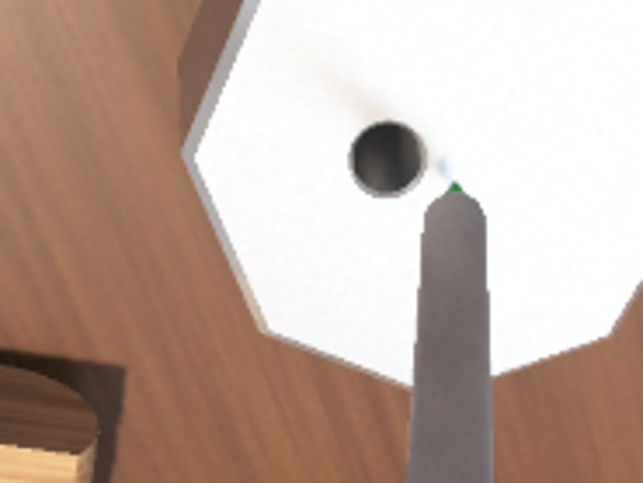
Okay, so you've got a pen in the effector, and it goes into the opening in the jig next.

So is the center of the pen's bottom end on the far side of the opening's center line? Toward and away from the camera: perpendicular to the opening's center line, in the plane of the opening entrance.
yes
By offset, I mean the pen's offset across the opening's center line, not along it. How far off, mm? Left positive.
-8 mm
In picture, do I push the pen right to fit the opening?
No
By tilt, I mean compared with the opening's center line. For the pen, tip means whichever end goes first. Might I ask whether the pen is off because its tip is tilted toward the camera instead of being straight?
No
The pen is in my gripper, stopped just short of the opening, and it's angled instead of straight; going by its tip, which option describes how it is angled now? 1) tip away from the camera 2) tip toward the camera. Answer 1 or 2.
1
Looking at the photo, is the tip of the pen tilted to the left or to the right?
To the right.
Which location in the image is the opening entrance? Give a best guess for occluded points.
(387, 160)
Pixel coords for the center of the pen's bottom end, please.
(455, 184)
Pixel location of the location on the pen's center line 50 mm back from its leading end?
(452, 324)
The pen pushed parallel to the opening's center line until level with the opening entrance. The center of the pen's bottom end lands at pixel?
(455, 183)
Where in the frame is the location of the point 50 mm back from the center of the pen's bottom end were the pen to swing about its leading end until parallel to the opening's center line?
(512, 342)
